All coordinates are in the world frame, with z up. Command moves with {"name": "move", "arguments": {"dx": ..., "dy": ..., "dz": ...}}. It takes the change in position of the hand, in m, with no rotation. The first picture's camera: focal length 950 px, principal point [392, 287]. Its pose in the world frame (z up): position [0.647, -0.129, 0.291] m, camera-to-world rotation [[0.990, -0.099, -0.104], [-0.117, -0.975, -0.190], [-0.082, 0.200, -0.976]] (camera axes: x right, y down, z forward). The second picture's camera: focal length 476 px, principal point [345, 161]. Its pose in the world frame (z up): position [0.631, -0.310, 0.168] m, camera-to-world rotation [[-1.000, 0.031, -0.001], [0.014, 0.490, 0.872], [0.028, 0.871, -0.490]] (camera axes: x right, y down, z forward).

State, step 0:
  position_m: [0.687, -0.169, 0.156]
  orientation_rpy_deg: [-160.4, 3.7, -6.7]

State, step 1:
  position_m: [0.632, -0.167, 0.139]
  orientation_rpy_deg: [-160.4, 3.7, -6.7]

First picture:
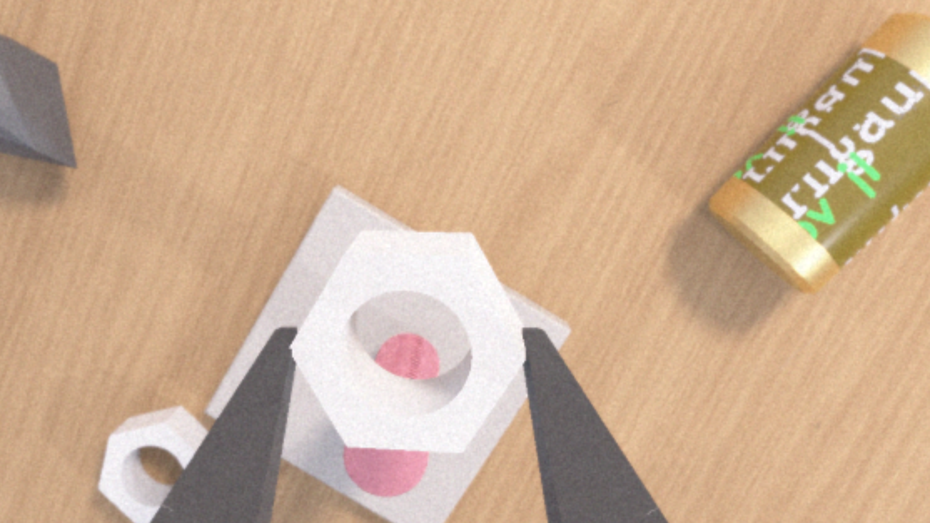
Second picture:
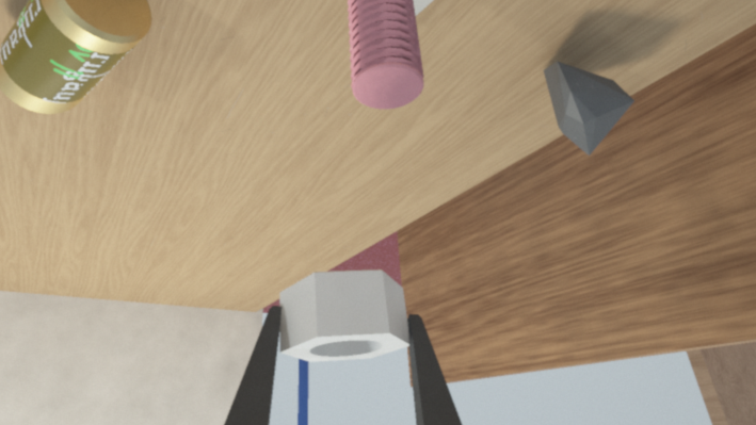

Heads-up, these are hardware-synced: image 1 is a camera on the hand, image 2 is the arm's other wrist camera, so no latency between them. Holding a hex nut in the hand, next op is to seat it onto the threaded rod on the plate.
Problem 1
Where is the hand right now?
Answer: [0.632, -0.167, 0.139]

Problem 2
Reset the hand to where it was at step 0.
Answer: {"name": "move", "arguments": {"dx": 0.055, "dy": -0.002, "dz": 0.017}}

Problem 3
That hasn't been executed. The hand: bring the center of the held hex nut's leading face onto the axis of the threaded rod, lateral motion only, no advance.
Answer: {"name": "move", "arguments": {"dx": -0.014, "dy": -0.041, "dz": 0.000}}
